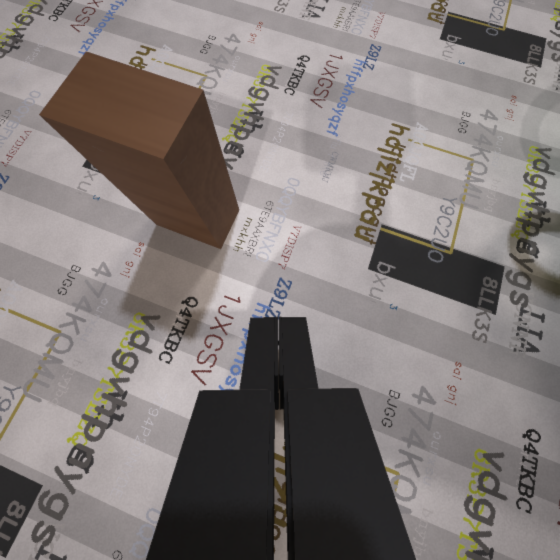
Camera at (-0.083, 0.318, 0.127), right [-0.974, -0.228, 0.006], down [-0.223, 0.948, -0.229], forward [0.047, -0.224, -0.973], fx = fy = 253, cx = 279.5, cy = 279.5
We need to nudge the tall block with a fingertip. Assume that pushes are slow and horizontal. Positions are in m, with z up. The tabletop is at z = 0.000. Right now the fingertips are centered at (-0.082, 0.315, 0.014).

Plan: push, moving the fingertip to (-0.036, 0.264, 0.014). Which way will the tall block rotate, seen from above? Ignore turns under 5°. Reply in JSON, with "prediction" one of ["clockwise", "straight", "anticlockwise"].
{"prediction": "anticlockwise"}
